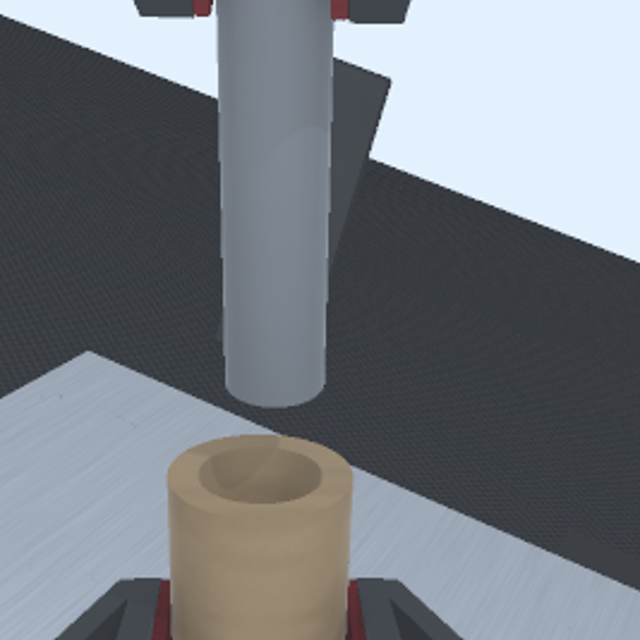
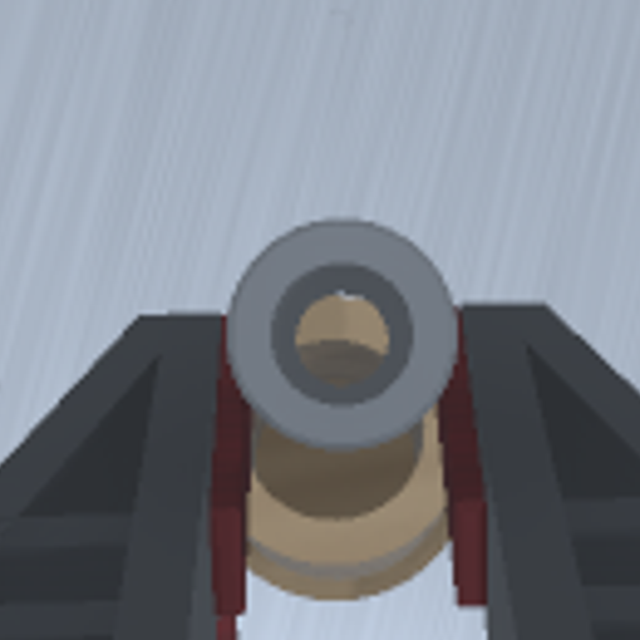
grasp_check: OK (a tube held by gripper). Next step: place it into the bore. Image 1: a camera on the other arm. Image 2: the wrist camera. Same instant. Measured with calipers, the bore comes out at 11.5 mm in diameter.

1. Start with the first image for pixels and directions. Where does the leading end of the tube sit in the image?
(274, 381)

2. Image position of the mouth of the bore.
(260, 474)

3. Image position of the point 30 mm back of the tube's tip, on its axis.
(275, 44)

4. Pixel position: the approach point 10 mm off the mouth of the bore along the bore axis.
(261, 372)

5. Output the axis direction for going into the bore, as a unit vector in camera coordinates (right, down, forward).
[-0.01, 0.84, 0.55]

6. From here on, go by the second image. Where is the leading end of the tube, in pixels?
(342, 339)

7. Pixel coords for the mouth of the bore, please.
(333, 429)

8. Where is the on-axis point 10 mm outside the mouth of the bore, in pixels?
(332, 415)

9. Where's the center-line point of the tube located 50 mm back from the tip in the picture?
(341, 336)

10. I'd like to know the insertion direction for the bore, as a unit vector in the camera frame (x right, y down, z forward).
[0.02, 0.08, 1.00]

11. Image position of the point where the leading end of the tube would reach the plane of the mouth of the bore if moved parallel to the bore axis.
(342, 352)

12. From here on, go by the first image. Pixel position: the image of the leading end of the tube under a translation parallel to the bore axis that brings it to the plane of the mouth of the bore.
(273, 451)

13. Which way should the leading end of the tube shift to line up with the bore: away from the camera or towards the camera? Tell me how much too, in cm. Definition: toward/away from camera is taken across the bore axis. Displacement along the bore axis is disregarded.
Towards, 0.5 cm

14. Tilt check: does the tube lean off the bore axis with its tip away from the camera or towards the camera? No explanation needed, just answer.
Away

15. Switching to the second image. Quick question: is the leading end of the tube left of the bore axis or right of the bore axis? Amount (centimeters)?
Right, 0.1 cm
